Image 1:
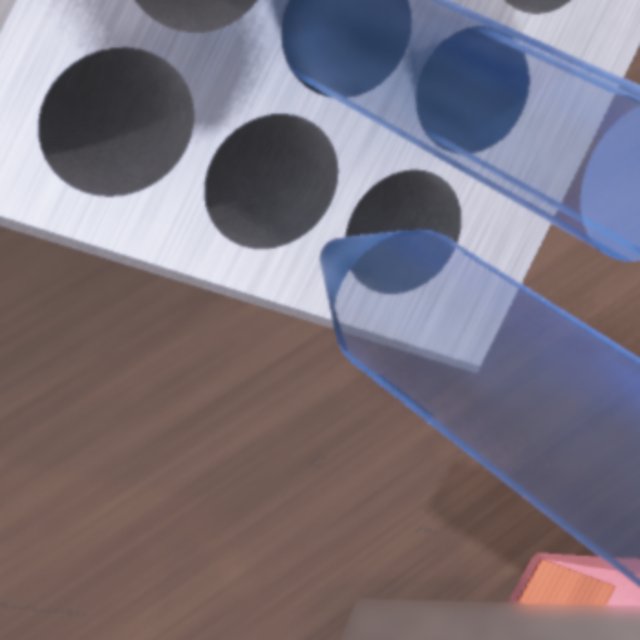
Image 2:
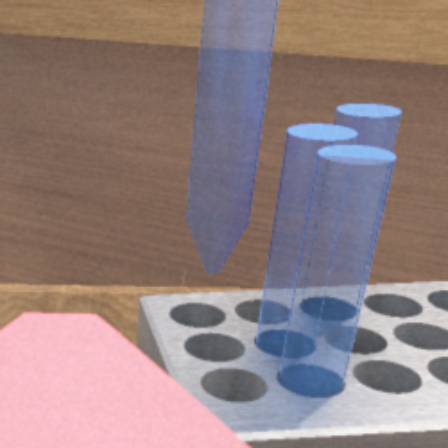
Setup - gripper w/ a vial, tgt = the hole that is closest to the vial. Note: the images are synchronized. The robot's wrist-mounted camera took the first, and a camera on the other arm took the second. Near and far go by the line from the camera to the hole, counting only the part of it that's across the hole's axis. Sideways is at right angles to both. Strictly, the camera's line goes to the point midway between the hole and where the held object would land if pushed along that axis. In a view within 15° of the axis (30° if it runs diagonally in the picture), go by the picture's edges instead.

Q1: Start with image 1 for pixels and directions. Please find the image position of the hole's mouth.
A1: [273, 182]

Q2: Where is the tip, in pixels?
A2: [336, 254]

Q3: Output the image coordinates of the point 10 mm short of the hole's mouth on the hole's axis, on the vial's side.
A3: [314, 210]

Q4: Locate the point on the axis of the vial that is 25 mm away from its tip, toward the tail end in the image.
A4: [463, 344]

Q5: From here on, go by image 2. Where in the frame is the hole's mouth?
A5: [214, 346]

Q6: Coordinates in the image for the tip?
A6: [212, 270]

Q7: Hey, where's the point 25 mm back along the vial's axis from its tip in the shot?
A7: [222, 175]

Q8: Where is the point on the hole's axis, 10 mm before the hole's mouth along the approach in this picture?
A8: [218, 314]

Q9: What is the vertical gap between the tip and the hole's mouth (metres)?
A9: 0.021

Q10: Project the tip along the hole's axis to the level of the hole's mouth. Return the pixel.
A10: [204, 342]

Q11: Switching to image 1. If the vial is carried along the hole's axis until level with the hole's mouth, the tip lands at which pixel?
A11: [245, 191]

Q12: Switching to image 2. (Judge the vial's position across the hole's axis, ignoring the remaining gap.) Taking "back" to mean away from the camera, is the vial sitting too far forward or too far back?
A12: too far back

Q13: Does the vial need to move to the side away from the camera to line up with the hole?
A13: No

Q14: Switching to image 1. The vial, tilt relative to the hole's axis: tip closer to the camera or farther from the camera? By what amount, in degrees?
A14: 0°

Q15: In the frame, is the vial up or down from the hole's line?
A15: It's down from the line in the frame.

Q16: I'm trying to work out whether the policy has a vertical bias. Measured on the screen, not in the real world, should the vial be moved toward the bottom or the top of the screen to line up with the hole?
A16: Top
